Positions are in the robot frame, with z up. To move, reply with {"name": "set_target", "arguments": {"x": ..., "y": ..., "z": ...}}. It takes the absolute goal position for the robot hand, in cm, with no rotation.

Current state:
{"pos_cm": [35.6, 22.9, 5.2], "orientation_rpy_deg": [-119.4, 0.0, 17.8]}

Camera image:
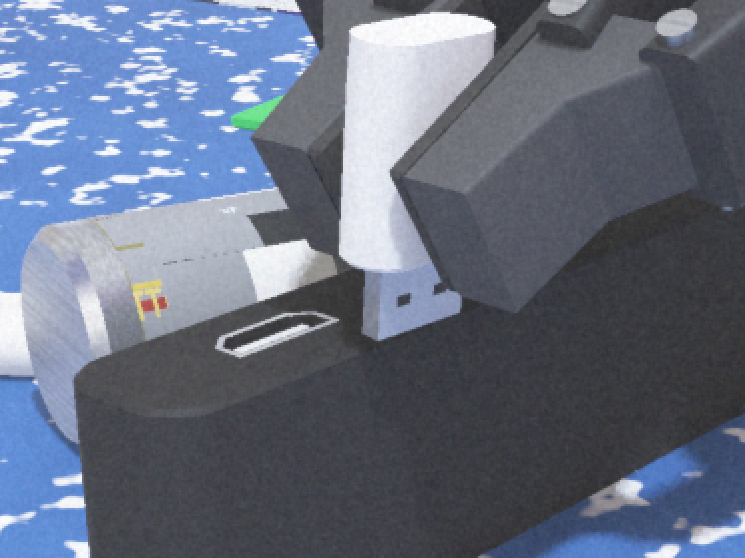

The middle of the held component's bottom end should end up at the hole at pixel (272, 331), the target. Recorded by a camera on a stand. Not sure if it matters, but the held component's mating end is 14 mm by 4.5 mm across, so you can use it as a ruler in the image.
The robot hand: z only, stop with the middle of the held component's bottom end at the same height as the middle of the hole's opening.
{"name": "set_target", "arguments": {"x": 35.6, "y": 22.9, "z": 5.0}}

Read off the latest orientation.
[-119.4, 0.0, 17.8]

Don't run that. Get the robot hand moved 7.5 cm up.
{"name": "set_target", "arguments": {"x": 35.6, "y": 22.9, "z": 12.7}}
